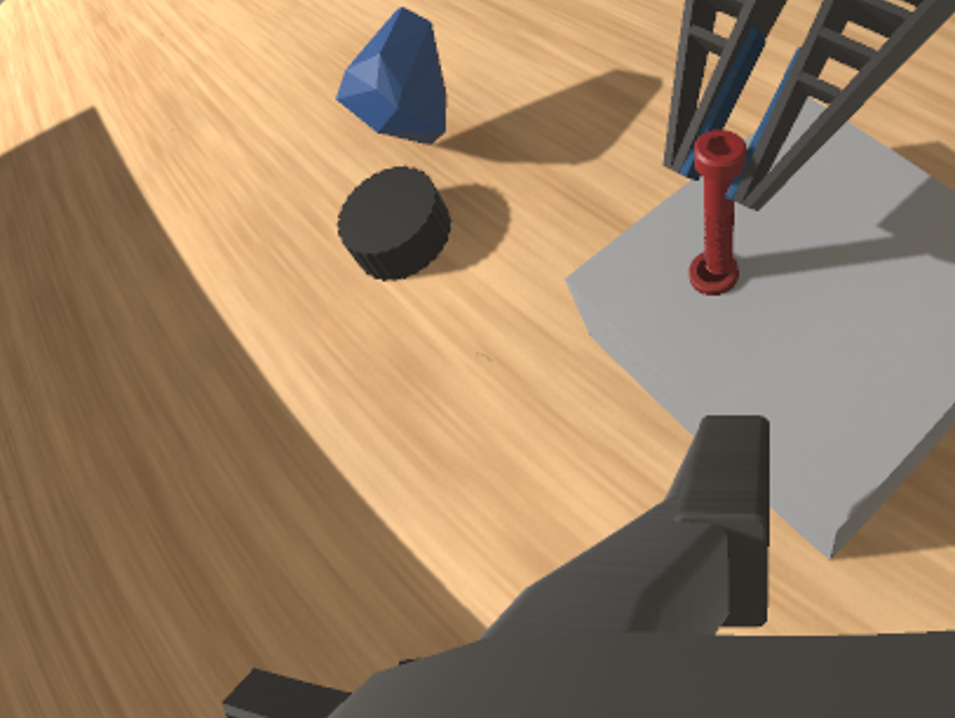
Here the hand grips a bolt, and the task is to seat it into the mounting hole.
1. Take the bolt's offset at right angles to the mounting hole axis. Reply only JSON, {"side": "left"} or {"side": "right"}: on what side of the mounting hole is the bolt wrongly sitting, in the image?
{"side": "right"}

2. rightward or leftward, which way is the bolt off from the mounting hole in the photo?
rightward

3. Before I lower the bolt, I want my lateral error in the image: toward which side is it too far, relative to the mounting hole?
The right.

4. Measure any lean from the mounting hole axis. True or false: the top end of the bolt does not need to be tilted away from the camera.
True

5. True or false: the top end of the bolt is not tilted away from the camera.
False

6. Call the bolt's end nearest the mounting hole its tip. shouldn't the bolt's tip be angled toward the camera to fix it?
no

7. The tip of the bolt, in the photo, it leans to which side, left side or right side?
left

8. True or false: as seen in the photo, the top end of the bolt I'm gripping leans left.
False
